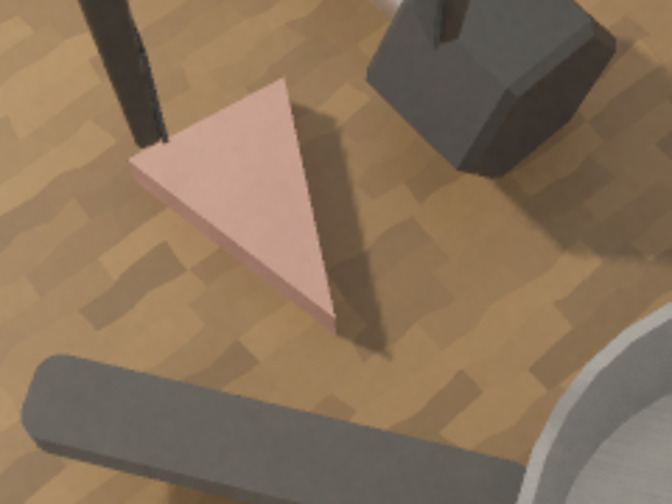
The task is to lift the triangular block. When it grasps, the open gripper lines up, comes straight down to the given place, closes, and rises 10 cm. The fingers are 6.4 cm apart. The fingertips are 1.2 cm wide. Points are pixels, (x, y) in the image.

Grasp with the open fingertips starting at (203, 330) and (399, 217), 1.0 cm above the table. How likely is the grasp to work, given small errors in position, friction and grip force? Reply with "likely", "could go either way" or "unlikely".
likely
